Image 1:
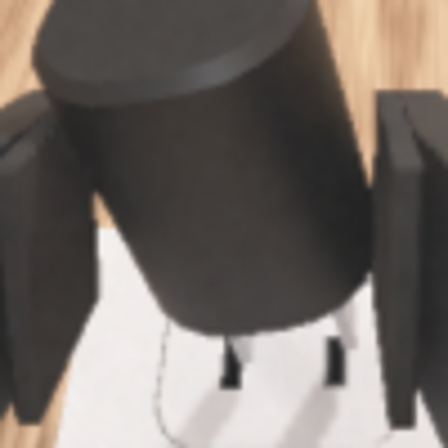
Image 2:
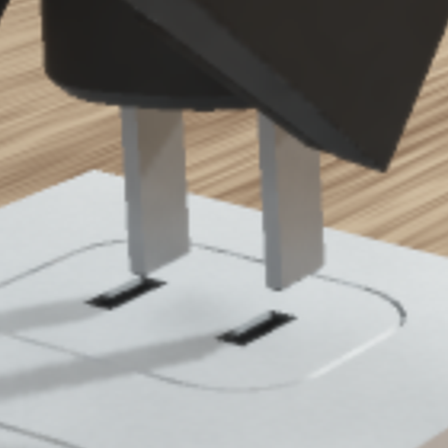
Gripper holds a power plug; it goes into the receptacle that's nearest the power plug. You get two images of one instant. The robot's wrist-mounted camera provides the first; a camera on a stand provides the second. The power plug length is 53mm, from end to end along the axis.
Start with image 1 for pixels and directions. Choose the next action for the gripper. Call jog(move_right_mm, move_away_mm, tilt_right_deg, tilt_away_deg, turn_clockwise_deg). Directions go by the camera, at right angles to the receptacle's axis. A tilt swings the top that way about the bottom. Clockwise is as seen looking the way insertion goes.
jog(-2.5, -1.1, 6, -2, 3)
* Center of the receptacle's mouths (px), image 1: (284, 363)
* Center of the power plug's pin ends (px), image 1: (299, 337)
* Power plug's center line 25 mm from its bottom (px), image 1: (244, 202)
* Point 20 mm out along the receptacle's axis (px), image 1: (260, 262)
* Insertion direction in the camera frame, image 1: [0.11, 0.67, 0.73]
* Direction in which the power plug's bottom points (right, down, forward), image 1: [0.22, 0.67, 0.71]
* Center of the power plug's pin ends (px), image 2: (227, 273)
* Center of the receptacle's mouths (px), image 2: (190, 310)
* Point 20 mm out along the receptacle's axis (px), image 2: (200, 68)
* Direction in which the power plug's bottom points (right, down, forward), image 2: [0.03, 0.99, 0.12]
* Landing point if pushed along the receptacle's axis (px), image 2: (226, 309)
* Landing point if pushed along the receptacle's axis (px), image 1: (302, 351)
